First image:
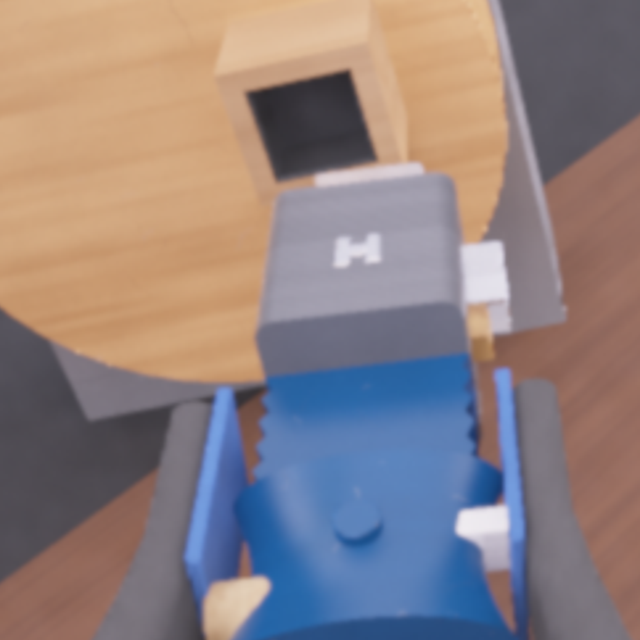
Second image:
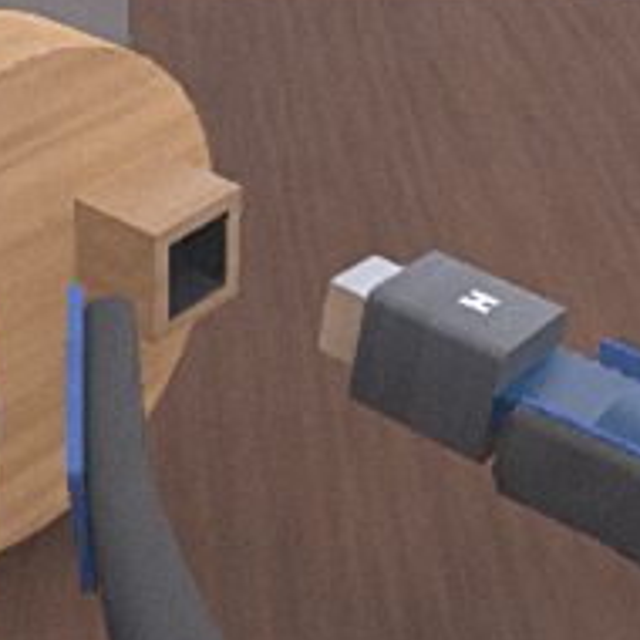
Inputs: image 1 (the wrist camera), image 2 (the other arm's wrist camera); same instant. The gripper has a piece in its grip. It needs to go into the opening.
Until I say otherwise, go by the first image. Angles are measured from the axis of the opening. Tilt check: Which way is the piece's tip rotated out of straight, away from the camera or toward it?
The tip is rotated 2.0° toward the camera.
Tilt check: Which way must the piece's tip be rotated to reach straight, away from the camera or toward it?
The tip must be rotated 2.0° away from the camera.
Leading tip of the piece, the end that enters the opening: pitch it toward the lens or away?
Away
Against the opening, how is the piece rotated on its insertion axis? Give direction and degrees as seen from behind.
Clockwise 6.0°
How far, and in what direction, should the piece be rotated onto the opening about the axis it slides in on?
6.0 degrees counterclockwise
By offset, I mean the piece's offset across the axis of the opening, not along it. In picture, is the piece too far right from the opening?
Yes
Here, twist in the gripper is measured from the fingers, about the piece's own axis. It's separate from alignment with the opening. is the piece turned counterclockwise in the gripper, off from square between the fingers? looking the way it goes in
yes
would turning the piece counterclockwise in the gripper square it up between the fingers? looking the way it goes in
no
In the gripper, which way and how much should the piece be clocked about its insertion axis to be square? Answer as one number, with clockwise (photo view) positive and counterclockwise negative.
3.5°
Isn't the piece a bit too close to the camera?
Yes
